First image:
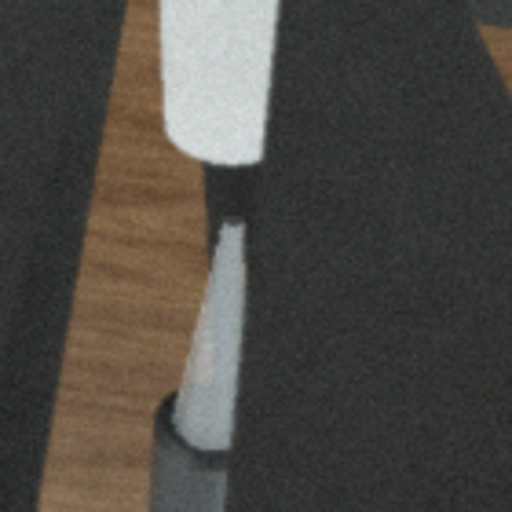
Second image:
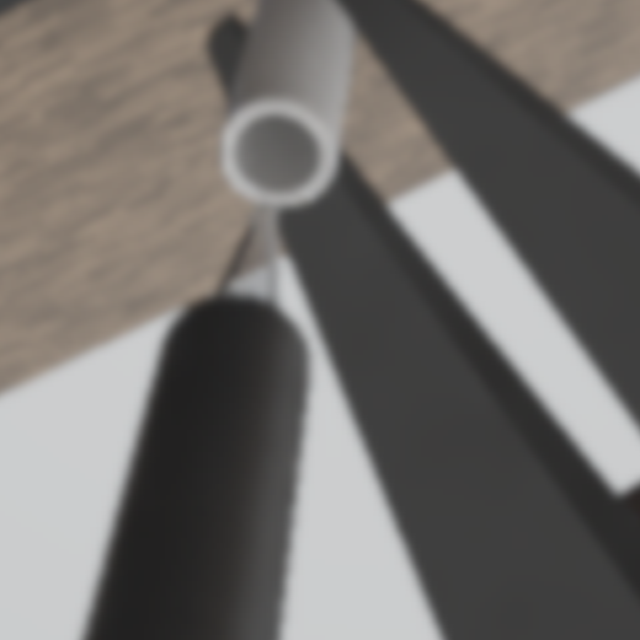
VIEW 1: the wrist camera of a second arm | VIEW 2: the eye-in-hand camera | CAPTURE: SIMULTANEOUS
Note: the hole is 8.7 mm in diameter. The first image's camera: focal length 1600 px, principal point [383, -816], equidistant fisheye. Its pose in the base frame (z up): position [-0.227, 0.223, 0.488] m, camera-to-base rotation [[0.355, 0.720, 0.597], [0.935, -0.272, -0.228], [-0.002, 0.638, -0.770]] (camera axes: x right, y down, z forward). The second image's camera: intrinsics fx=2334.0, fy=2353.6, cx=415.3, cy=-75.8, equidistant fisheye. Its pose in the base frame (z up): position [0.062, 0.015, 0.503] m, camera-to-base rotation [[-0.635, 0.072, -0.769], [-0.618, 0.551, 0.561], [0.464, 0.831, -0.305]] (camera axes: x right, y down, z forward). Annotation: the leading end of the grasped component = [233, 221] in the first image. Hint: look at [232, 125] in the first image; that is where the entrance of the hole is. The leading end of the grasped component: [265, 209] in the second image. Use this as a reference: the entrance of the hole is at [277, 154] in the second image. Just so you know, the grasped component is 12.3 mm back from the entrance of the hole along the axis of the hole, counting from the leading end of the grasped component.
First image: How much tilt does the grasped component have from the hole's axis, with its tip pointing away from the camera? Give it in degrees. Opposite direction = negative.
-5
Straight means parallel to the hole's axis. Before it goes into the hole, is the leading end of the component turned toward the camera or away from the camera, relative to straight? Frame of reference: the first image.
toward
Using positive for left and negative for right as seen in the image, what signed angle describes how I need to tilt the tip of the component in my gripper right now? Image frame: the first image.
5°
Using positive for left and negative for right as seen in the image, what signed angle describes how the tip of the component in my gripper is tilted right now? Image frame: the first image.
-5°
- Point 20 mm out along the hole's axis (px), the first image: [236, 279]
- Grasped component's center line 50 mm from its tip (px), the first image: [205, 497]
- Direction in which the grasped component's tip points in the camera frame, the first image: [0.12, -0.98, -0.18]
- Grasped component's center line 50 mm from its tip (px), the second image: [218, 450]
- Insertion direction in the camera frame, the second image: [0.04, -0.34, 0.94]
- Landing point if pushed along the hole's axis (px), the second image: [277, 152]
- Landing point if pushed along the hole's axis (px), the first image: [230, 124]
